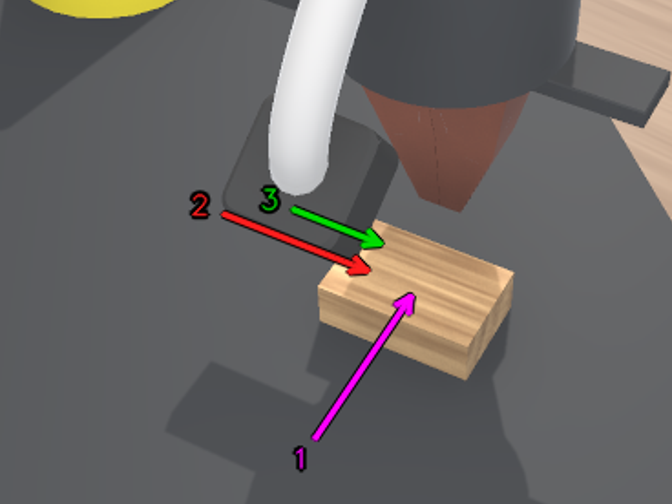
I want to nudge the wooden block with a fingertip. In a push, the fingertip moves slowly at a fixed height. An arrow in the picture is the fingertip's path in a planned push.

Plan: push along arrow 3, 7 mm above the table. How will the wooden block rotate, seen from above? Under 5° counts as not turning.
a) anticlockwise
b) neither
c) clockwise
c
